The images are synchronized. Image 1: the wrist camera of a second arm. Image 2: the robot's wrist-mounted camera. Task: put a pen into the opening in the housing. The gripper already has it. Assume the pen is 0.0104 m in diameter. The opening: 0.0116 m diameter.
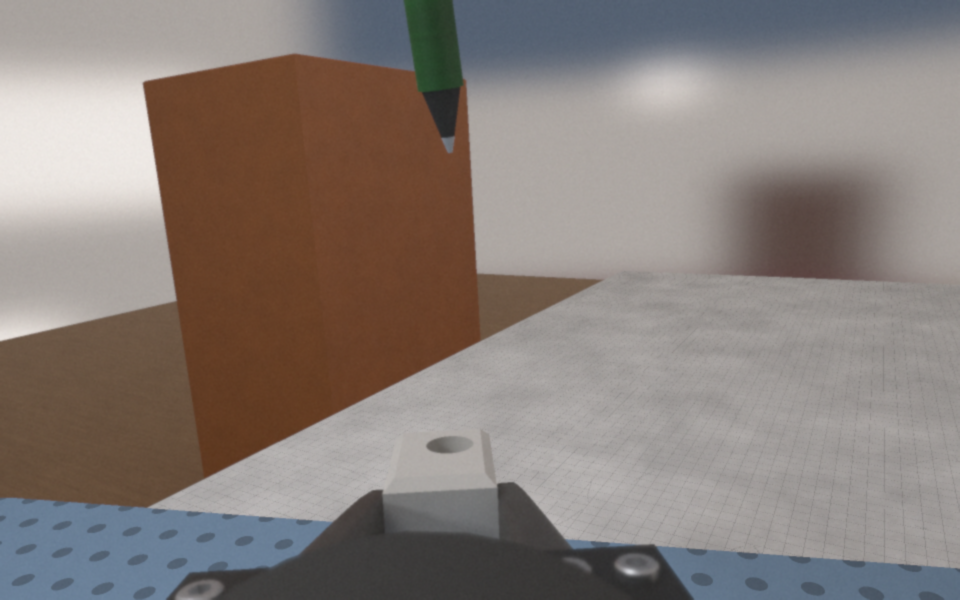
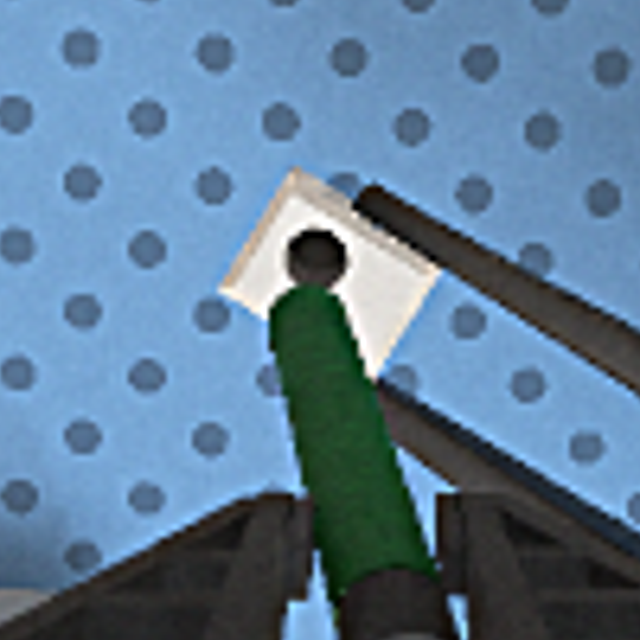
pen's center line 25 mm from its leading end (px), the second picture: (315, 350)
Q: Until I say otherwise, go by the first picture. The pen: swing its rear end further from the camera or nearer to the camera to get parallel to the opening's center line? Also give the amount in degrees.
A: 12° further
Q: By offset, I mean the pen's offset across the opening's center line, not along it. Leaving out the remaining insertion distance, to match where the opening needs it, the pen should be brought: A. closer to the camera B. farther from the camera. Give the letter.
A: A
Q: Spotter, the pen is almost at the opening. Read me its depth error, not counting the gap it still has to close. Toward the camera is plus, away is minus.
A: -2 mm
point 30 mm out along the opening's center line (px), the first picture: (443, 323)
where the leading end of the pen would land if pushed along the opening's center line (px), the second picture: (314, 237)
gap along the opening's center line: 70 mm
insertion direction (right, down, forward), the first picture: [0.04, 0.99, 0.15]
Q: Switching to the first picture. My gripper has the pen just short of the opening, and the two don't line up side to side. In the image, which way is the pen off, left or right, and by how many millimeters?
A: Right, 3 mm
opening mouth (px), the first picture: (449, 444)
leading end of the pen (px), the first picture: (450, 152)
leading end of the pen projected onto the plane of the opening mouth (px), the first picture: (463, 440)
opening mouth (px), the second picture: (316, 259)
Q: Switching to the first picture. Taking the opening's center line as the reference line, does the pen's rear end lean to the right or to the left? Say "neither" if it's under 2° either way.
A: left
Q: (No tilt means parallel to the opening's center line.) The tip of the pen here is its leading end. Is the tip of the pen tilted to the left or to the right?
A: The tip is tilted to the right.
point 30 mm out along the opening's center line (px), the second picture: (310, 280)
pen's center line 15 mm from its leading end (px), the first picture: (440, 84)
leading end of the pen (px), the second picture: (297, 286)
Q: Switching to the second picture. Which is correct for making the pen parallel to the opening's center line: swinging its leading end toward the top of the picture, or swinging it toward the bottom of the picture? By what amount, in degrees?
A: 11° down
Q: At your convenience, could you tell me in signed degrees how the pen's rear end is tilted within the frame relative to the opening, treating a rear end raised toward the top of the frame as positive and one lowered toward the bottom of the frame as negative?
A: -11°
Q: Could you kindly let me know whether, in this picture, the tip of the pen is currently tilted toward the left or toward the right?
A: The tip is tilted toward the left.
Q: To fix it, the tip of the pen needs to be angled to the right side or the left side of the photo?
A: It needs to be angled to the right side.
